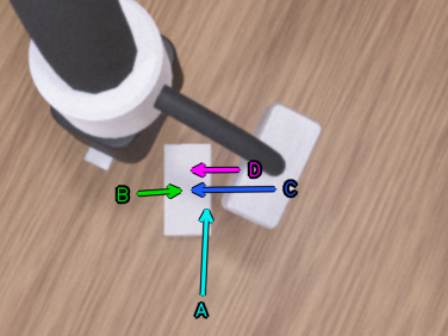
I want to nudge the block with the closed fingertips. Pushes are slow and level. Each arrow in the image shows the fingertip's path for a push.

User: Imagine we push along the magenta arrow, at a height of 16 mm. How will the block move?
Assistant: It slides, and turns counterclockwise by about 20° (seen from above).
